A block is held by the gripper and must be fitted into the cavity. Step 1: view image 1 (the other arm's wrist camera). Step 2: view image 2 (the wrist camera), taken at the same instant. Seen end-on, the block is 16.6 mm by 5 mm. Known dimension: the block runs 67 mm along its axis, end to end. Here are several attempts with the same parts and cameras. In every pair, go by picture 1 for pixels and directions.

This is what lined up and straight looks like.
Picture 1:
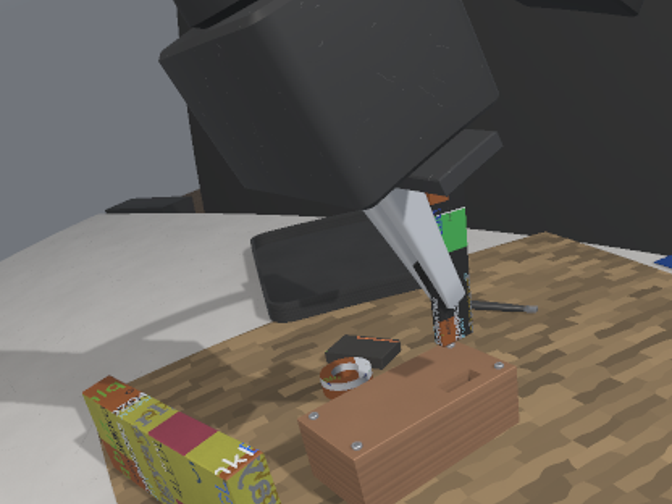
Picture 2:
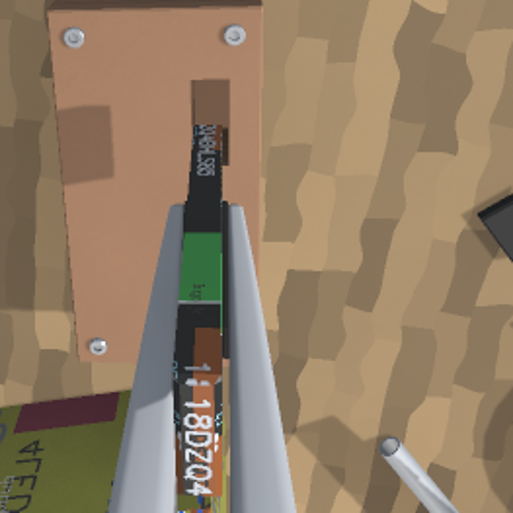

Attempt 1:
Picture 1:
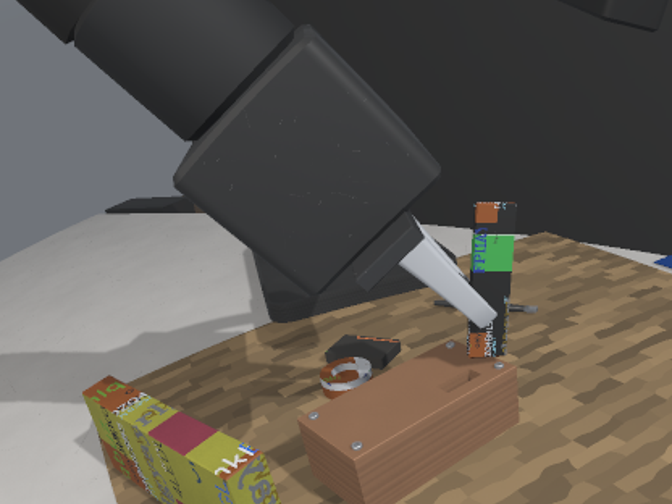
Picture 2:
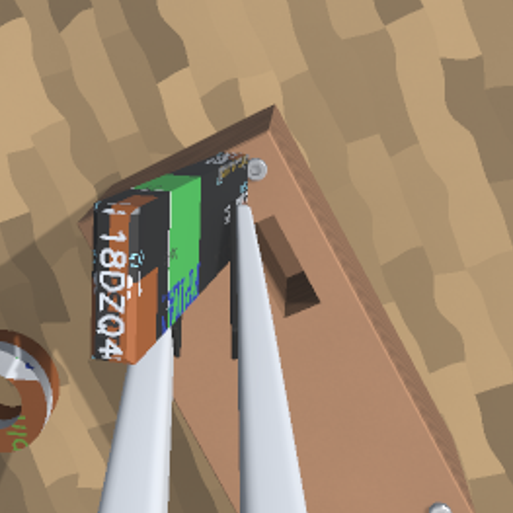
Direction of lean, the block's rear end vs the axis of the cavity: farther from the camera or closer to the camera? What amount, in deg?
Farther, 7 degrees
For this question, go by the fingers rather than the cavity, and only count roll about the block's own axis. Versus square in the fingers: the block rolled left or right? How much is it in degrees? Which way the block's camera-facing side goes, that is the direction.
Left, 2 degrees
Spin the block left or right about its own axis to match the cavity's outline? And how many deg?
Right, 28 degrees
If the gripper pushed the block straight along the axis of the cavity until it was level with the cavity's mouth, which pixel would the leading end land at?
(486, 365)
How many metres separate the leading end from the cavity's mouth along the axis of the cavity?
0.0046 m

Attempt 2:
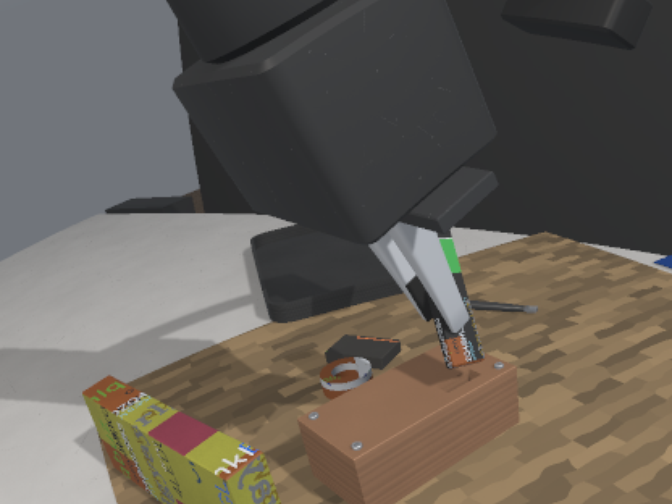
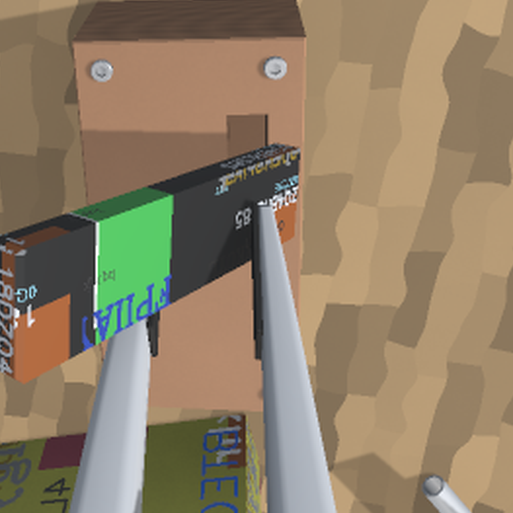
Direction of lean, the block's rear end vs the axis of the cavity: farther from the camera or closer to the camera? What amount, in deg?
Farther, 33 degrees
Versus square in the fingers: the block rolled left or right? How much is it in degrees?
Left, 4 degrees
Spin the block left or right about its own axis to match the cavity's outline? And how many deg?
Right, 1 degree
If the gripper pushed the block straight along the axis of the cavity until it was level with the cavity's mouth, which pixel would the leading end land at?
(468, 386)
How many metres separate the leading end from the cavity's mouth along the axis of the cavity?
0.0103 m

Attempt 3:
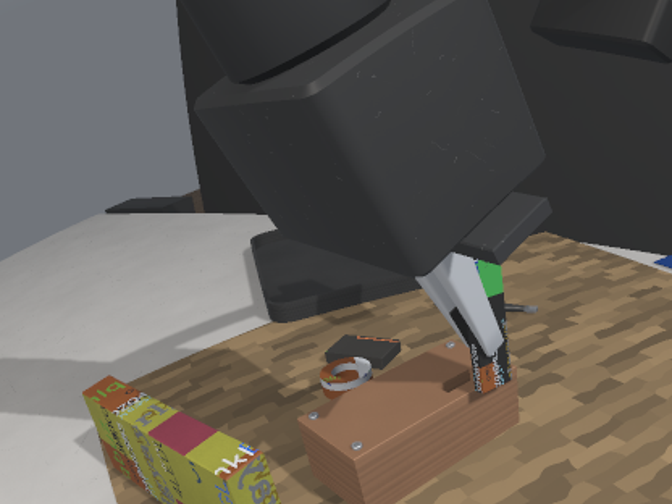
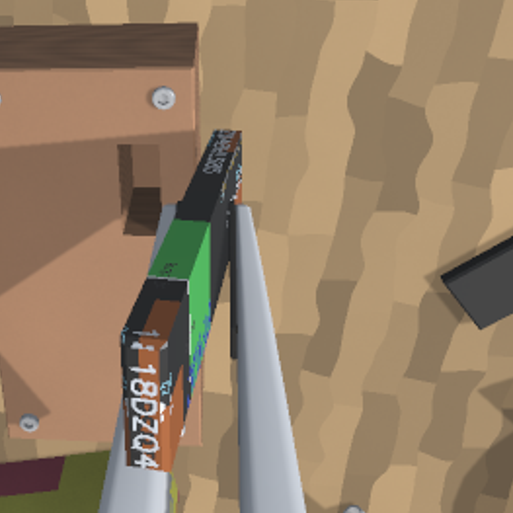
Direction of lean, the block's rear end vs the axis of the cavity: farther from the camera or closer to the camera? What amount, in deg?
Farther, 9 degrees
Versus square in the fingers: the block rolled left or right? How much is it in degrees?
0 degrees
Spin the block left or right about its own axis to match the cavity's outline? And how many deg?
0 degrees
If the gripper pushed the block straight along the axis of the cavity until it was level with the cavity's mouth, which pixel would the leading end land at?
(494, 388)
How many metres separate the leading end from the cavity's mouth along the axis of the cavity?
0.0009 m

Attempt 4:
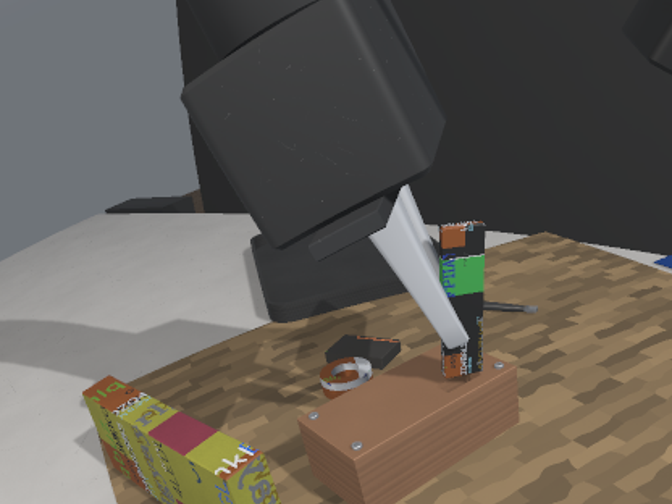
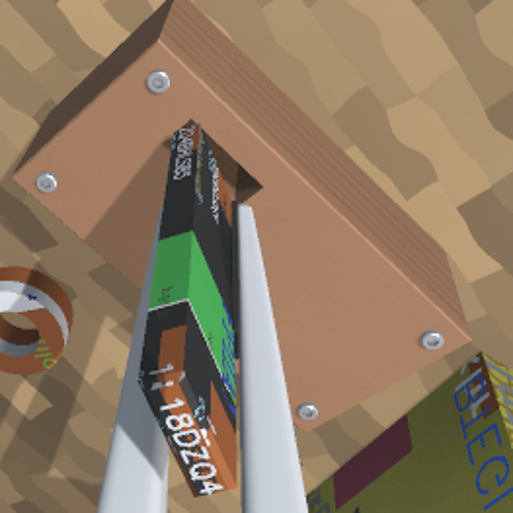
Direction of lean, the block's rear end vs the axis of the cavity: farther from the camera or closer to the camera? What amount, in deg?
Closer, 4 degrees
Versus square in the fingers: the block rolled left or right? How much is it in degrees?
Right, 19 degrees
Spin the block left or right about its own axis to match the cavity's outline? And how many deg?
Right, 24 degrees
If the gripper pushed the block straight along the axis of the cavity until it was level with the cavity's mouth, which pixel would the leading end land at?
(462, 378)
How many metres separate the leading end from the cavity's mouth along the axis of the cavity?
0.0026 m

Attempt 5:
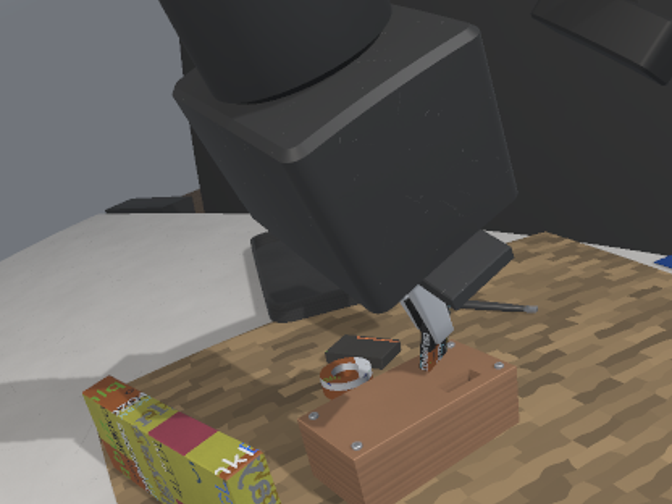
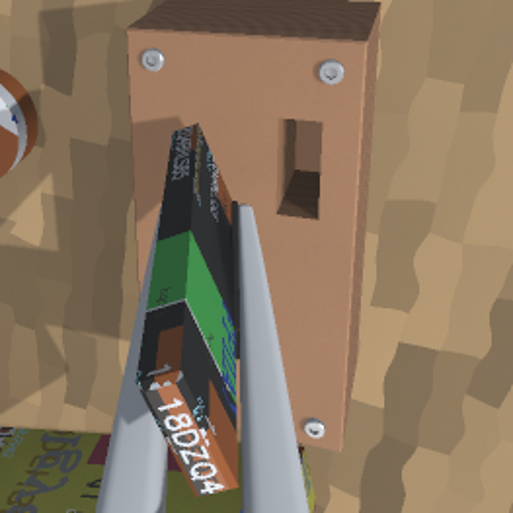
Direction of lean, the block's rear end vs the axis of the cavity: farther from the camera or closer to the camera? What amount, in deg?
Closer, 12 degrees
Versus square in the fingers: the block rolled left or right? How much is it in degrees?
Right, 21 degrees
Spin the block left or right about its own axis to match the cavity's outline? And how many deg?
Left, 21 degrees
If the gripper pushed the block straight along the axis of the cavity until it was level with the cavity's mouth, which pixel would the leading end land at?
(434, 367)
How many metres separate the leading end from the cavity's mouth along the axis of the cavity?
0.0035 m
